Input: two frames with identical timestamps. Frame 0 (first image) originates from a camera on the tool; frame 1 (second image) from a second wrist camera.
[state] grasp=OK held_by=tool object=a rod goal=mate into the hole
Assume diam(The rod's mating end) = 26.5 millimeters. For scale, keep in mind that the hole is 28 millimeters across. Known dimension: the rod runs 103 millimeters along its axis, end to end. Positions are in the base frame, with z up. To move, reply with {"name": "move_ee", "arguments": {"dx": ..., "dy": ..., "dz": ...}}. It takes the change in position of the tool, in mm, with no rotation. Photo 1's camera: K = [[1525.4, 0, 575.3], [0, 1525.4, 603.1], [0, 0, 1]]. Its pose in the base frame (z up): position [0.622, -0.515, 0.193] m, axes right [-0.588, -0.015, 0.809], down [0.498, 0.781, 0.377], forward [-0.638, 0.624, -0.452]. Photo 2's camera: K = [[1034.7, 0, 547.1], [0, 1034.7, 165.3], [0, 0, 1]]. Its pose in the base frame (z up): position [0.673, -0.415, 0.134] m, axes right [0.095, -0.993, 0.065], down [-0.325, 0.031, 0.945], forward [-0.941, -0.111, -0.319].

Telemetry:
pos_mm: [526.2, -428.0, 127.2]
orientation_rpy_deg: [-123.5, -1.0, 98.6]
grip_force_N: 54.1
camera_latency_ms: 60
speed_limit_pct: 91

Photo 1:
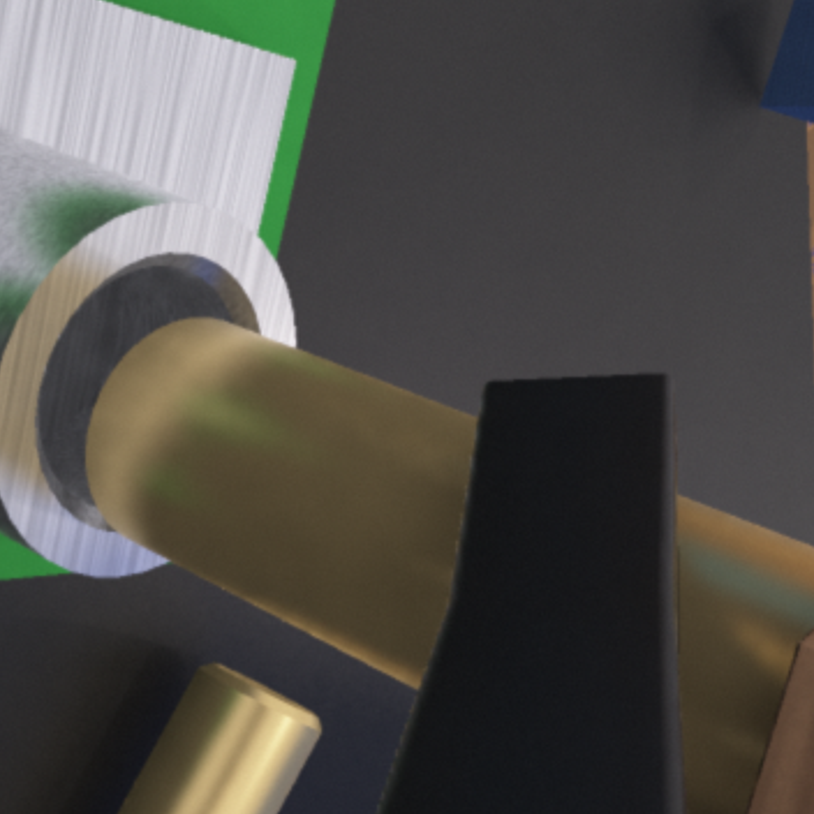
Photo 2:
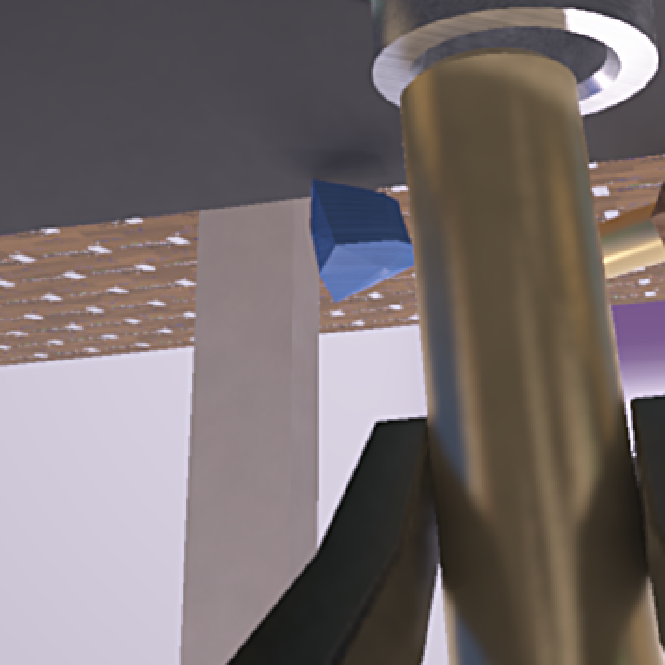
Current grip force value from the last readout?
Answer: 54.1 N
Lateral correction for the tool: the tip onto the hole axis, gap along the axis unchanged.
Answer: {"name": "move_ee", "arguments": {"dx": 0.9, "dy": -4.3, "dz": 0.0}}
